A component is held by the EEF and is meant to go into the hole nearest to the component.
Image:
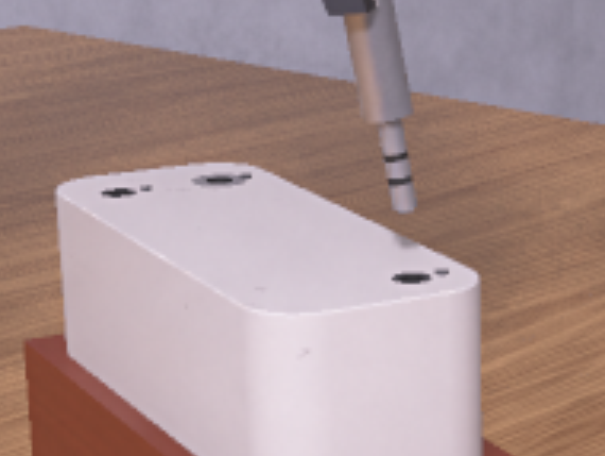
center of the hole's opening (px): (411, 278)
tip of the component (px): (406, 210)
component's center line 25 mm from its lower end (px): (373, 38)
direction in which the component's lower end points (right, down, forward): [0.14, 0.93, 0.34]
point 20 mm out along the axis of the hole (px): (408, 139)
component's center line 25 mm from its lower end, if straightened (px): (402, 35)
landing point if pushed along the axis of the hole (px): (407, 268)

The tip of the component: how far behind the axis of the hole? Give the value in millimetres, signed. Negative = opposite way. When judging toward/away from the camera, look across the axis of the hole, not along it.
5

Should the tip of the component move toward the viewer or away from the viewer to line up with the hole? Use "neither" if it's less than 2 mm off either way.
toward

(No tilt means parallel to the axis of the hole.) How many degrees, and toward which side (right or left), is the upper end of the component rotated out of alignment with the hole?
9° to the left

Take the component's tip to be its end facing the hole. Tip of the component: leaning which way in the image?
Right
